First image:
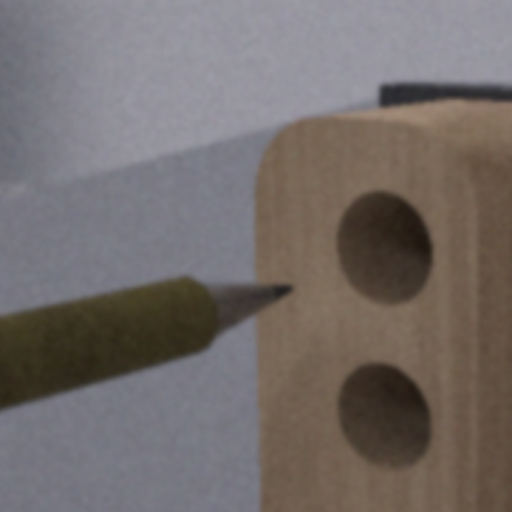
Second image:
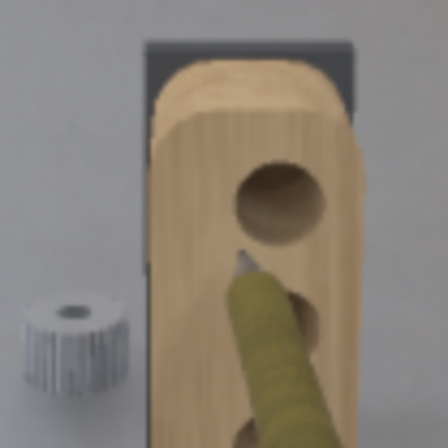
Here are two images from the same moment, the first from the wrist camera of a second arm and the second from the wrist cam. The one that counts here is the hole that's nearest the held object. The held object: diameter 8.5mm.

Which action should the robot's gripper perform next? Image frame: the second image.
Tilt the held object's tail end 4 degrees left, pivoting on its leading end. Move the held object 7 mm right and 3 mm to the near side. Then guide it straight in.
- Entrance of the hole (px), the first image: (383, 249)
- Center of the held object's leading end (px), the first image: (290, 288)
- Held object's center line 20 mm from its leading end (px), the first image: (183, 316)
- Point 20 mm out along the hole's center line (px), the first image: (279, 277)
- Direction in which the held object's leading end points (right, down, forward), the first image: [0.52, -0.01, 0.86]
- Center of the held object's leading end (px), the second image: (241, 251)
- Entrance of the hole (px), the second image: (279, 204)
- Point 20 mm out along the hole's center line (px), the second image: (288, 252)
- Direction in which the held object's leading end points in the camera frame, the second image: [-0.07, -0.22, 0.97]
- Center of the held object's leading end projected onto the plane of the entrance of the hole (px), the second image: (239, 227)
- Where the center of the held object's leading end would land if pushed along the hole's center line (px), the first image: (342, 273)
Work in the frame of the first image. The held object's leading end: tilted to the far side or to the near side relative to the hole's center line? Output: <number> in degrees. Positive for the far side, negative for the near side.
4
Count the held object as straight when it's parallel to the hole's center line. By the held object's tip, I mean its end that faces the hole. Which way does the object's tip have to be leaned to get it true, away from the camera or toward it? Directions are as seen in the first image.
Toward
